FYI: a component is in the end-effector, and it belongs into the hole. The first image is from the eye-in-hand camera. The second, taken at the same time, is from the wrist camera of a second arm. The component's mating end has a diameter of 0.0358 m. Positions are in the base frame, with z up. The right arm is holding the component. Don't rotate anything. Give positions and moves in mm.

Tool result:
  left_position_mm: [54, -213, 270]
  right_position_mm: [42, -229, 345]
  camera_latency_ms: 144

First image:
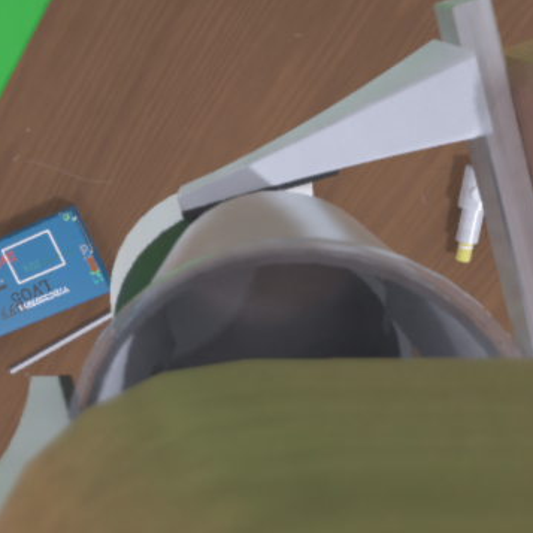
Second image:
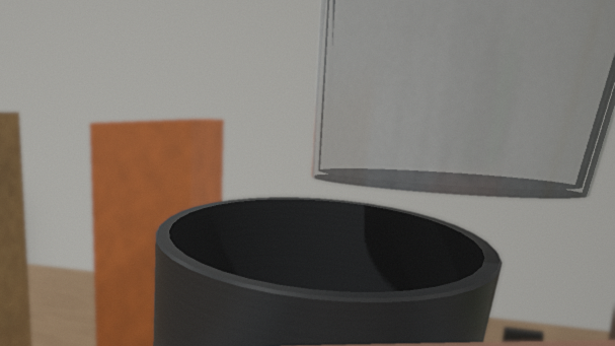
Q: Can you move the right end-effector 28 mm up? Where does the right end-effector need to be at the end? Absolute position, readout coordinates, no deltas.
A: [42, -229, 373]
